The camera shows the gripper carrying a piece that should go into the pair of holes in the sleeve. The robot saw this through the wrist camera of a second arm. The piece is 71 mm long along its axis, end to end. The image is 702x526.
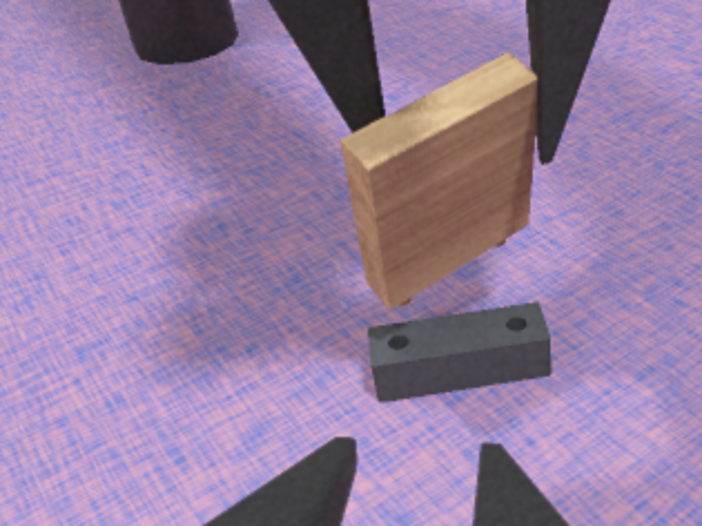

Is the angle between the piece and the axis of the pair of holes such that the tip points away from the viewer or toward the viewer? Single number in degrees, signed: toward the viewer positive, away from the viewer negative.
-17
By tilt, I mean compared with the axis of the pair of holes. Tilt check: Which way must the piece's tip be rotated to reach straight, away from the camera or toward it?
The tip must be rotated 17° toward the camera.
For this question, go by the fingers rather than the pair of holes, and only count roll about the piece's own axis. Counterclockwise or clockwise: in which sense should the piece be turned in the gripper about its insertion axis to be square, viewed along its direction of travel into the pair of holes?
Clockwise
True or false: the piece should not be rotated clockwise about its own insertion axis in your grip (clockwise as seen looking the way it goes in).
False
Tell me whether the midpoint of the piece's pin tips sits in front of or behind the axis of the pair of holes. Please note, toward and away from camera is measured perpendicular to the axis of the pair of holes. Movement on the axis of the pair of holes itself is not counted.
Behind
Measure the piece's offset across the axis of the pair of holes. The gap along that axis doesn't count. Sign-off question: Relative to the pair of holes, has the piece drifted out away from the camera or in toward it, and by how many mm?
Out away from the camera, 15.2 mm
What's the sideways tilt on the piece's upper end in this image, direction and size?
Right, 2°
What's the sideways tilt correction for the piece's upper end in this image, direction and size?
Left, 2°
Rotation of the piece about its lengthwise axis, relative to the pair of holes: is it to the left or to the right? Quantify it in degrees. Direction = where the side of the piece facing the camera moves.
Right, 28 deg
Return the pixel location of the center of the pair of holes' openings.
(457, 333)
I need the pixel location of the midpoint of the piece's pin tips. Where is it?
(450, 268)
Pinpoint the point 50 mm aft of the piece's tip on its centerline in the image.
(445, 162)
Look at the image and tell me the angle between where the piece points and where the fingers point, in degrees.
26 deg
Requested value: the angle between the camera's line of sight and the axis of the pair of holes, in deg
48 deg
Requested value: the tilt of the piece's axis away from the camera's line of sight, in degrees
36 deg
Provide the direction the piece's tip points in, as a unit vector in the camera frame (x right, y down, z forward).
[-0.01, 0.57, 0.82]
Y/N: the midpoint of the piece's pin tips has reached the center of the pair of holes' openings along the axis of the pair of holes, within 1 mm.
No
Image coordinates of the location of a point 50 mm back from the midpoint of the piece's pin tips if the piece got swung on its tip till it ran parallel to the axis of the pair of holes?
(435, 131)
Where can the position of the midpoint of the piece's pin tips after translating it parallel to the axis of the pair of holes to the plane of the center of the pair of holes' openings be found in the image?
(454, 302)
